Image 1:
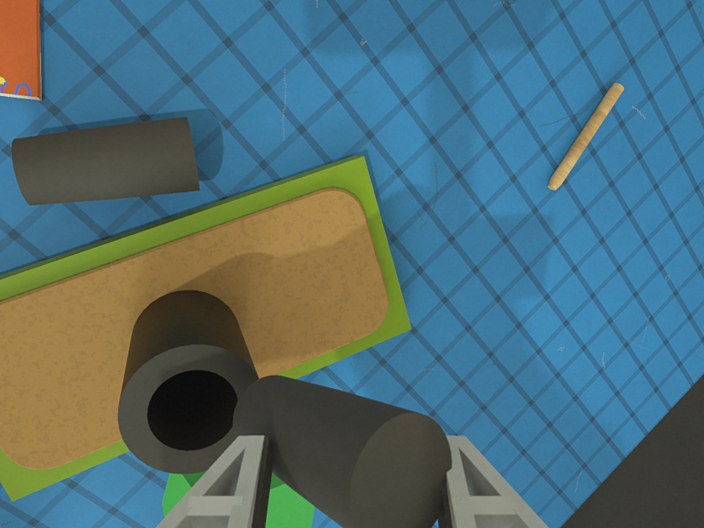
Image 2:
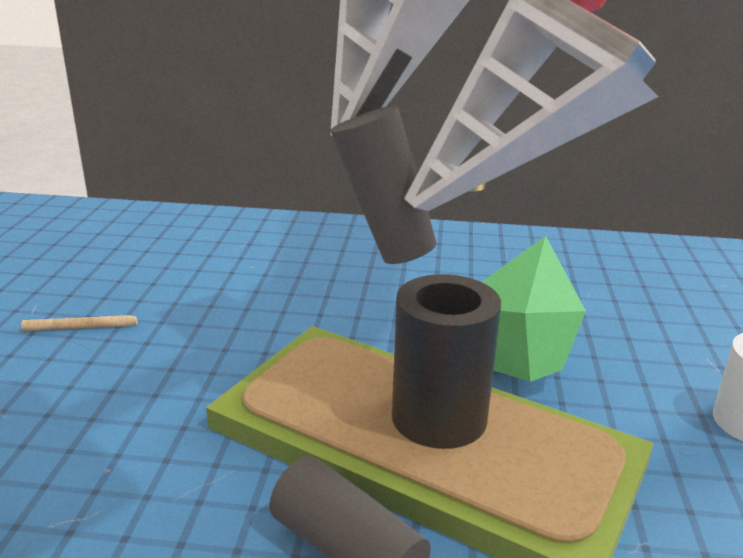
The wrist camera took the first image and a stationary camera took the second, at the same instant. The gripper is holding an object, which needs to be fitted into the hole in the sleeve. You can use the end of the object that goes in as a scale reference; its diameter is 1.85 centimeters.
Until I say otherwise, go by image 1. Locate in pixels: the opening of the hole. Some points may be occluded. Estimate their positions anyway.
(194, 410)
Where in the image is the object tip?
(270, 415)
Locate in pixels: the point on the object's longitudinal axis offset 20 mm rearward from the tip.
(324, 442)
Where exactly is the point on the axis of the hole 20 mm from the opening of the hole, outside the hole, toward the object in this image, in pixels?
(199, 464)
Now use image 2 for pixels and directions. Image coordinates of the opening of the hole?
(448, 298)
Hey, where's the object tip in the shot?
(409, 251)
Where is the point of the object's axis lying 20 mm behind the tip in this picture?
(388, 188)
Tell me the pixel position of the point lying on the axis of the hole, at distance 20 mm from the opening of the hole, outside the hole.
(453, 234)
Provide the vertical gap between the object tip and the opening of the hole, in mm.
10.1
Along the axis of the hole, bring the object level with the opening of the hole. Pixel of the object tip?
(408, 281)
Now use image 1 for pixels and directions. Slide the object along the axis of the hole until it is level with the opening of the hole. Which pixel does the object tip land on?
(262, 393)
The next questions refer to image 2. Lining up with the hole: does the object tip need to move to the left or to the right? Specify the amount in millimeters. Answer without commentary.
12.0 mm right
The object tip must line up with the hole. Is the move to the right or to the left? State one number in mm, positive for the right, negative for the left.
+12.0
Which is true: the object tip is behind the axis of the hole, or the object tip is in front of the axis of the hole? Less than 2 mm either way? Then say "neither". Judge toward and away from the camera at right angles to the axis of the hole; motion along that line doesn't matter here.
Behind
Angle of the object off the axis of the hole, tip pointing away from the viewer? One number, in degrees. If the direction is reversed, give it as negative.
-4
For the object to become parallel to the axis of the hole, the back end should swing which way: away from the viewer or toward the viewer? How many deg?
4° toward
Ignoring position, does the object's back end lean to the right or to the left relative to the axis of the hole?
Left
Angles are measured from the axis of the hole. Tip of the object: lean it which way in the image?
Left
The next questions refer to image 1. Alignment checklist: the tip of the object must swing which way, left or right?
right
